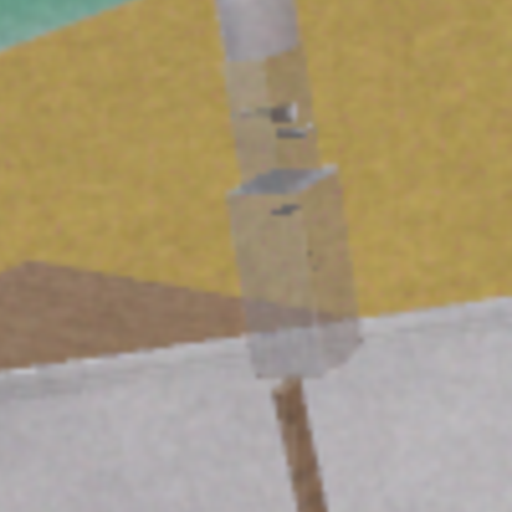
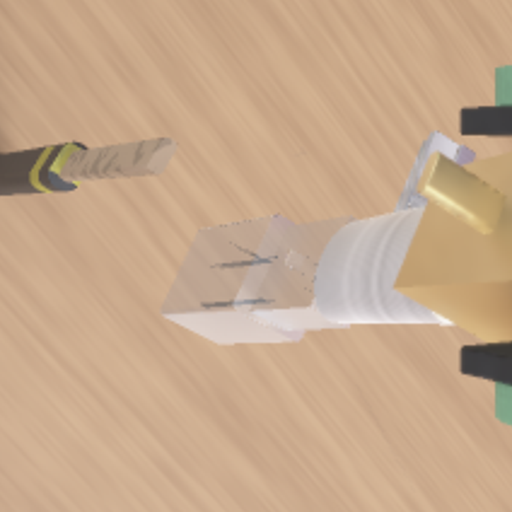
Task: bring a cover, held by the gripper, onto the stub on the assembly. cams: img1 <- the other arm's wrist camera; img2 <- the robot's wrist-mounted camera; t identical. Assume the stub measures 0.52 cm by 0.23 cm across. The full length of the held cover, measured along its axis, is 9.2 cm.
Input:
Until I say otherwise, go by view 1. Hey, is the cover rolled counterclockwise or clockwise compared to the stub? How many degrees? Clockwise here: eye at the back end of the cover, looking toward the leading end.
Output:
2° counterclockwise
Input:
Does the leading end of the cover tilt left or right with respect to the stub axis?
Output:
Left
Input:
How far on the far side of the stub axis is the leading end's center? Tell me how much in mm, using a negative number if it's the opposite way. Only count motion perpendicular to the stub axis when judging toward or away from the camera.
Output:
-17.4
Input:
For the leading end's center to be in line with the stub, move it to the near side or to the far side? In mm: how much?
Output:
17.4 mm to the far side
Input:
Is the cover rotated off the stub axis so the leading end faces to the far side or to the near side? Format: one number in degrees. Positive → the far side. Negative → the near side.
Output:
-5
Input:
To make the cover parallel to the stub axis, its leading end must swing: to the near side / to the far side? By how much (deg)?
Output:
5° to the far side
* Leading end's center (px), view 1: [309, 362]
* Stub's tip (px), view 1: [286, 384]
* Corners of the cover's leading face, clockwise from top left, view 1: [253, 379], [294, 347], [365, 346], [325, 379]
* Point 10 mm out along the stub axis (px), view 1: [271, 313]
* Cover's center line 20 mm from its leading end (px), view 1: [285, 198]
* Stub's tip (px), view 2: [162, 155]
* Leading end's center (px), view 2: [209, 286]
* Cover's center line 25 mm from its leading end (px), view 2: [299, 276]
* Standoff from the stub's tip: 9.1 mm
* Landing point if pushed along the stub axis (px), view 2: [185, 283]
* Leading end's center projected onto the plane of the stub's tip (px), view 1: [323, 430]
